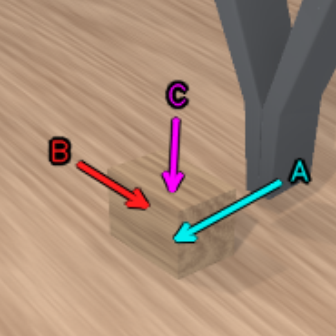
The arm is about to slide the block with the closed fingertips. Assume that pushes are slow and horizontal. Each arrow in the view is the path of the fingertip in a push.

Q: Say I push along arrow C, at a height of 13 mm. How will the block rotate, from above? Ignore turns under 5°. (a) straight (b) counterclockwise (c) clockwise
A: b
